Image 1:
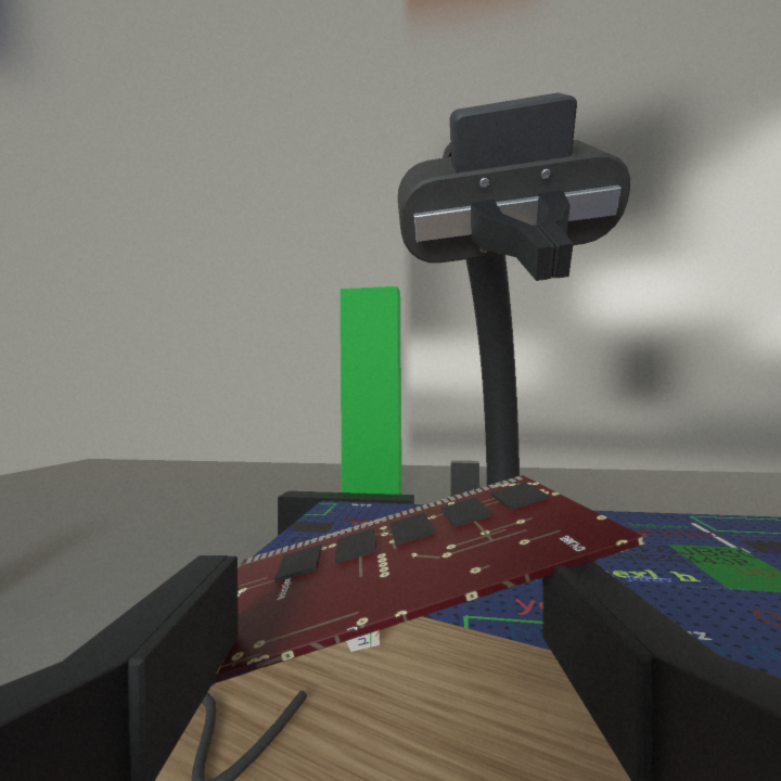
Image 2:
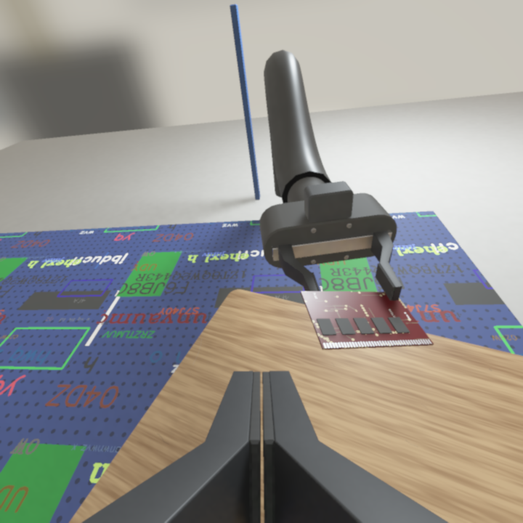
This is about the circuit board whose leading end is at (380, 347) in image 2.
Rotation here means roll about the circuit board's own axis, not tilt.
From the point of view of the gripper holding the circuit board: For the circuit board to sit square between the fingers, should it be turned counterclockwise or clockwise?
Clockwise

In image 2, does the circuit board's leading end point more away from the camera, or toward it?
Toward

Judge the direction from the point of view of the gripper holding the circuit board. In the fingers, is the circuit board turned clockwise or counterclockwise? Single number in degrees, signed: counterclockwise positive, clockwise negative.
+15
